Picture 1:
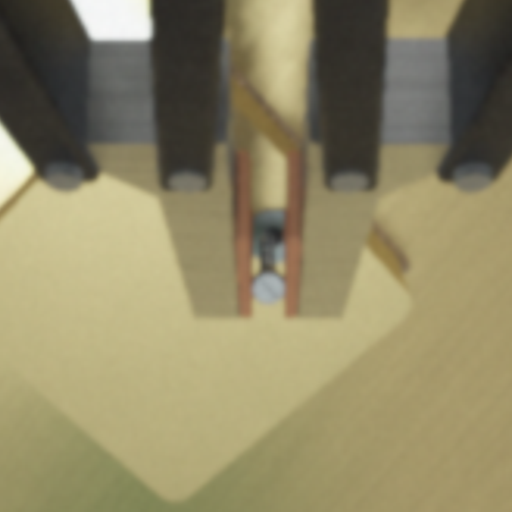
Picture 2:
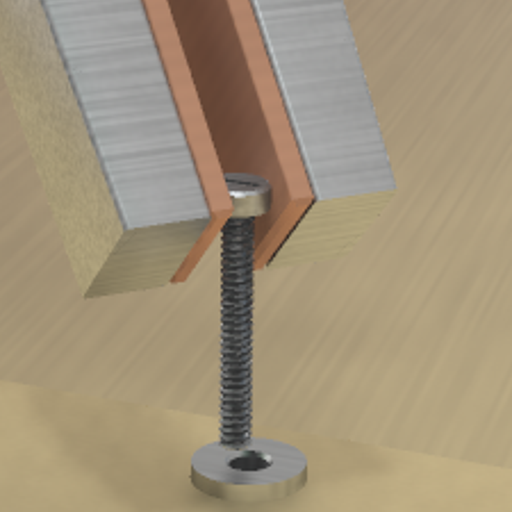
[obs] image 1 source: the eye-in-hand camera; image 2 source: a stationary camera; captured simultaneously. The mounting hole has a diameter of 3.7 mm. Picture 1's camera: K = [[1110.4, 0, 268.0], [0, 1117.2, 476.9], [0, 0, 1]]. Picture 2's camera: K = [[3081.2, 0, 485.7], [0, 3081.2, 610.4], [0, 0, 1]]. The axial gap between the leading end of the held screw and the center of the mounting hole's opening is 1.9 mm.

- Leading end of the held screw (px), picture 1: (266, 241)
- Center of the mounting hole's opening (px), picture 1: (273, 237)
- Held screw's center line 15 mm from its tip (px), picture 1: (267, 269)
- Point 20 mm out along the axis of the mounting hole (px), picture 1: (274, 276)
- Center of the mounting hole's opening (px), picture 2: (249, 460)
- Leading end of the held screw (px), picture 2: (235, 444)
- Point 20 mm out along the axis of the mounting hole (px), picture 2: (250, 250)
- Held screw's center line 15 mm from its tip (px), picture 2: (237, 286)
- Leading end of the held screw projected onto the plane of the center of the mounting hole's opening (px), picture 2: (235, 463)
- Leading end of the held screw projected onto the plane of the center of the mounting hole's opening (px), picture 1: (266, 237)

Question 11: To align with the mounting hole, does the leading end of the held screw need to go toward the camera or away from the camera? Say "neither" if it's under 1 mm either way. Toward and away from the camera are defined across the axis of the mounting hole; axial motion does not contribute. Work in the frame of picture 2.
neither

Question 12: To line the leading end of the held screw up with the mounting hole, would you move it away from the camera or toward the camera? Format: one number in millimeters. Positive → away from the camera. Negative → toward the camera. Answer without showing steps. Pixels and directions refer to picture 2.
+0.6

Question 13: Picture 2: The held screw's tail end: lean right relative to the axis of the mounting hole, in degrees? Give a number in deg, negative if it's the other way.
+0.4

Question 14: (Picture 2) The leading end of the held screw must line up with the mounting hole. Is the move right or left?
Right

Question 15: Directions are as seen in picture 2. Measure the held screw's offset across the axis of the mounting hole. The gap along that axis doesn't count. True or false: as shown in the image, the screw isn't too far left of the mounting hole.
False
